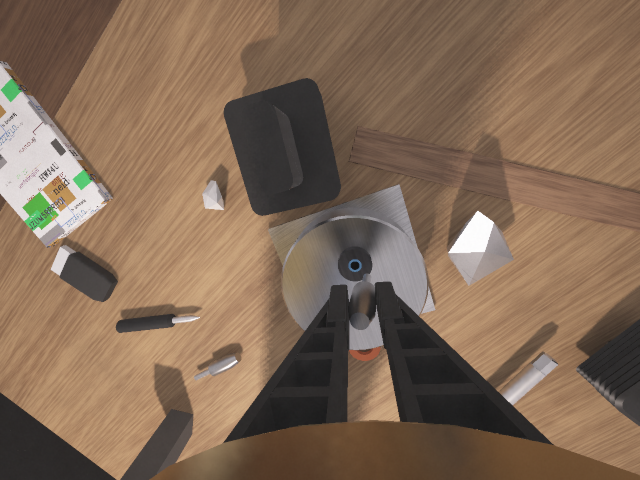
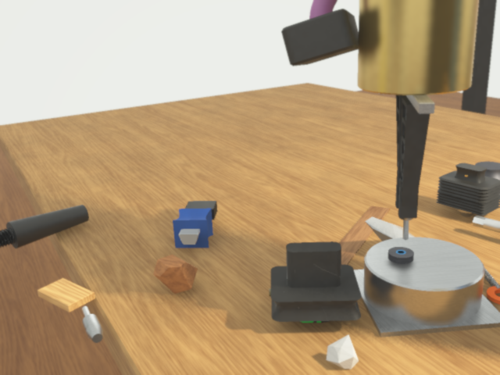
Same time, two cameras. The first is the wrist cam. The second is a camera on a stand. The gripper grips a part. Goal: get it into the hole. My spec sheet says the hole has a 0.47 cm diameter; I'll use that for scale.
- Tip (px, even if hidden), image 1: (367, 276)
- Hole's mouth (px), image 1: (354, 265)
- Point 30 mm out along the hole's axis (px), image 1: (356, 291)
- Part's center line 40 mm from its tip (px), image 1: (360, 319)
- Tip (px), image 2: (405, 239)
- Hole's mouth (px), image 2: (400, 252)
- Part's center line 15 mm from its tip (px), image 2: (406, 220)
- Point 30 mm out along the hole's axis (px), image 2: (403, 212)
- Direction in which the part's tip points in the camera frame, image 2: [0.10, 0.90, 0.43]
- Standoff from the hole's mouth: 7.7 mm
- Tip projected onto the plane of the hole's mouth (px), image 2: (404, 248)
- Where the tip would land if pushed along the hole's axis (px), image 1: (366, 270)
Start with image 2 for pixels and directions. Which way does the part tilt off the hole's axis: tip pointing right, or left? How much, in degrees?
Right, 1 degree
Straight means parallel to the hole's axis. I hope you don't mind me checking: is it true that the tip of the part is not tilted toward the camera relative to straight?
Yes
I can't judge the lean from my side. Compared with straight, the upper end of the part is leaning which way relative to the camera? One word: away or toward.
toward
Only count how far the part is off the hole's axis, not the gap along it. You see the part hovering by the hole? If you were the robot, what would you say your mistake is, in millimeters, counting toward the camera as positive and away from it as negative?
-5.9 mm
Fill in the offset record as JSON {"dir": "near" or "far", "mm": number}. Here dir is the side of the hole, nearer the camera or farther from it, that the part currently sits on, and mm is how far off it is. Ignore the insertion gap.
{"dir": "far", "mm": 5.9}
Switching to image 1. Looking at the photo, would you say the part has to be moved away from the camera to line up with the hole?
No
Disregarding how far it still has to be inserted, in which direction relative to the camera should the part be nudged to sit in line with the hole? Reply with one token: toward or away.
toward
